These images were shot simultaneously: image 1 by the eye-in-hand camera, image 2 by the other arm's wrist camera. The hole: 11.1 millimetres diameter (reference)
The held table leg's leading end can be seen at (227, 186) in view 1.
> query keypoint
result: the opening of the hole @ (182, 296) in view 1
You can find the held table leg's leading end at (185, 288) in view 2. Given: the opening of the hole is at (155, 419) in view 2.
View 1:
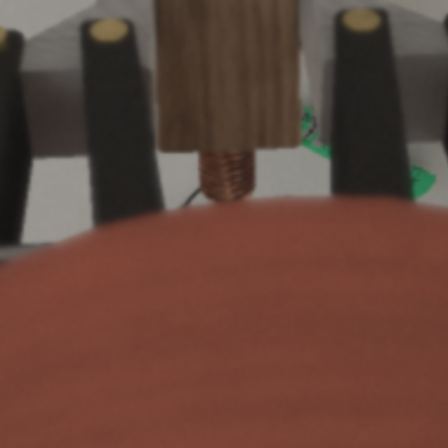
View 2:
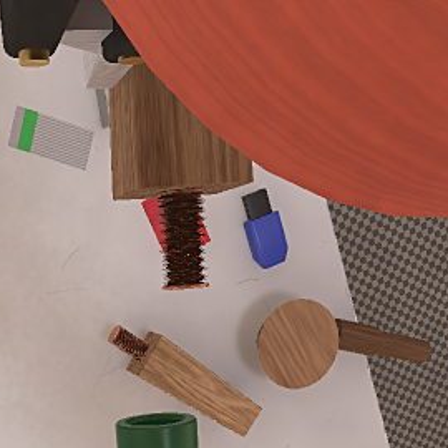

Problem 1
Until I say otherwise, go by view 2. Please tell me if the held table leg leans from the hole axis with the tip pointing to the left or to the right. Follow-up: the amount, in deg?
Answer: 0 deg

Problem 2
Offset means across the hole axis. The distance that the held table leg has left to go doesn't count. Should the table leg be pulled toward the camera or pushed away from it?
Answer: pulled
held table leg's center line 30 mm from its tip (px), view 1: (225, 47)
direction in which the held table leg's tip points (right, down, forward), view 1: [0.03, 0.83, 0.55]
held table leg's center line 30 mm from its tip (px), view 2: (176, 127)
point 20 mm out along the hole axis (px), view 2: (148, 321)
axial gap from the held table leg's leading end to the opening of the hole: 25.7 mm
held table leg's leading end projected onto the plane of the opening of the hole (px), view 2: (192, 413)
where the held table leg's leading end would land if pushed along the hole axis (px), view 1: (228, 288)
